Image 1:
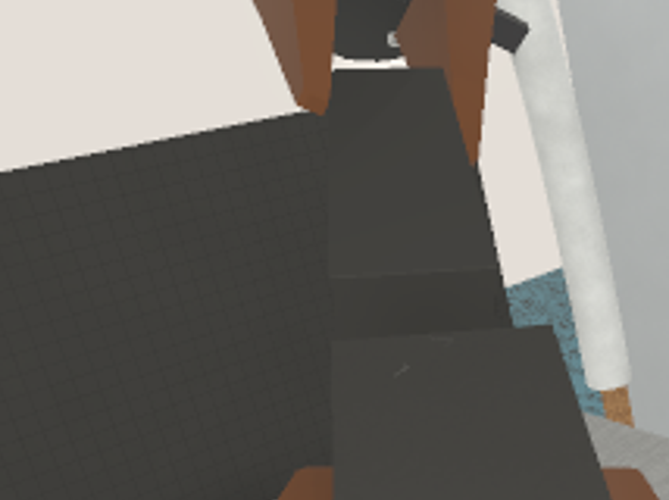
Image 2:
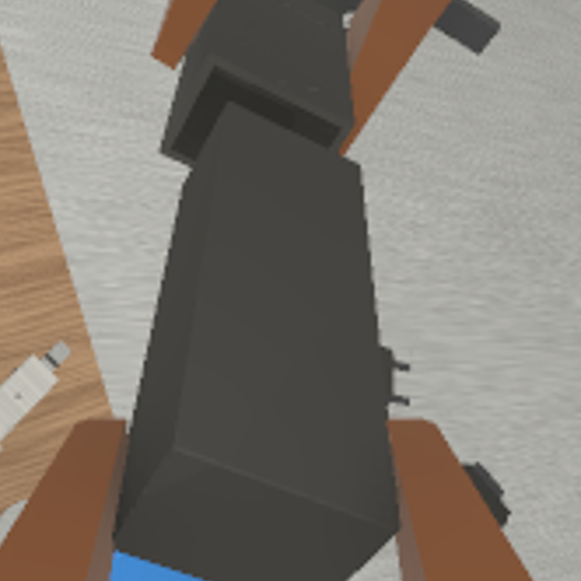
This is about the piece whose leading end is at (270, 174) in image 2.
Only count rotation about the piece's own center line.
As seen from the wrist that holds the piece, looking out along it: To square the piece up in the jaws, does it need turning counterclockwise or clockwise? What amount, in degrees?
counterclockwise, 27.0°
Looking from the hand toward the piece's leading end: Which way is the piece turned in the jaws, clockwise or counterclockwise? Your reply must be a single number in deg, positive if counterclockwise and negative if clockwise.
-27.0
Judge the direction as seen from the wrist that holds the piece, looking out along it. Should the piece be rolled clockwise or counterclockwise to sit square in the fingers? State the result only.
counterclockwise
